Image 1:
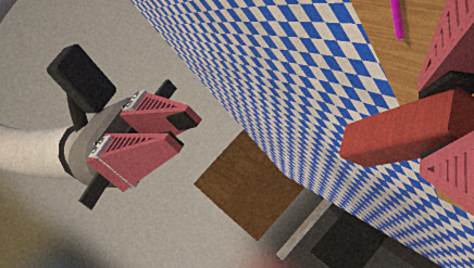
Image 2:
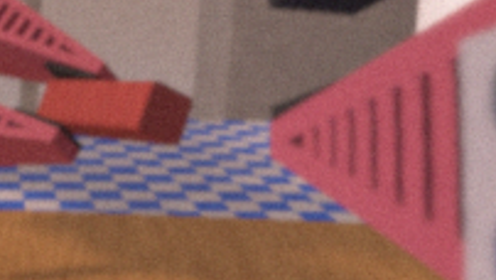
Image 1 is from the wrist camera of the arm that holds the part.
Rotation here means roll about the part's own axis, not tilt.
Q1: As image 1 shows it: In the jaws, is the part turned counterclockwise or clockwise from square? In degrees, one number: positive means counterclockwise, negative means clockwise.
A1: -16

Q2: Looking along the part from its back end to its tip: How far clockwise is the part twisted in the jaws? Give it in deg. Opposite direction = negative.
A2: 16

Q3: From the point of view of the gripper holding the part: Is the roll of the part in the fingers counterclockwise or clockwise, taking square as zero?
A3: Clockwise

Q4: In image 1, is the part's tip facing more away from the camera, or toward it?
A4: Away
